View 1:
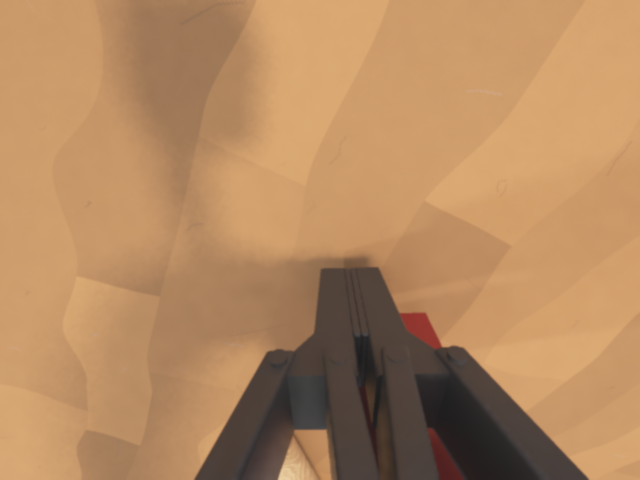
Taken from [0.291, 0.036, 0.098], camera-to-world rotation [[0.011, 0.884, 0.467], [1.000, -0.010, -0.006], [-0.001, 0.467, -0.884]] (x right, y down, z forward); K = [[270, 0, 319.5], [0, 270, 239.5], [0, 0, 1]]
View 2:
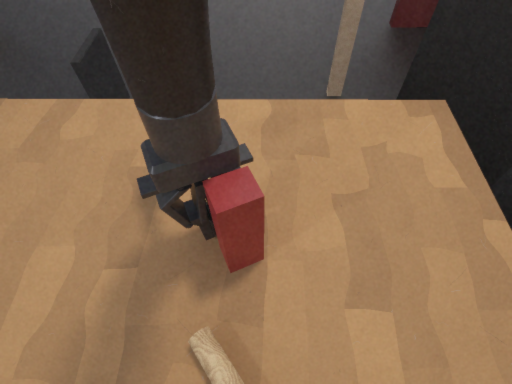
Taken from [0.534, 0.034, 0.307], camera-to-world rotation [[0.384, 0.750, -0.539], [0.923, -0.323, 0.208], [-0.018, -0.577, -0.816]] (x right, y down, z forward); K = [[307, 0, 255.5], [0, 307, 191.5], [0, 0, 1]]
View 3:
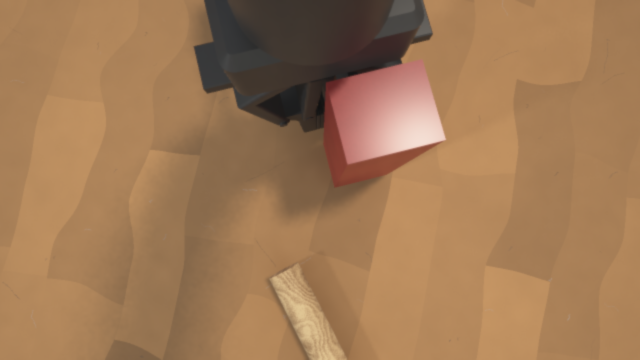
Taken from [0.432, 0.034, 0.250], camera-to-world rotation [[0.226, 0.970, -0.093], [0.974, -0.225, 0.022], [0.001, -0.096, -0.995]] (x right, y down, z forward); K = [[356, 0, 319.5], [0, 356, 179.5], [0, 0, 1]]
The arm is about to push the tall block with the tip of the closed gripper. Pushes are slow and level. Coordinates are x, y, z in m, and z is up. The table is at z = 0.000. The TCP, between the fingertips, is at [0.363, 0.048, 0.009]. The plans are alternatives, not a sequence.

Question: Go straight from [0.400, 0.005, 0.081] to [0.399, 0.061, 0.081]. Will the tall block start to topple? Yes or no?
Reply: Yes

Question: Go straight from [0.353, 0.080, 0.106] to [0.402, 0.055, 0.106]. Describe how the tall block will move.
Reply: It starts to tip over.
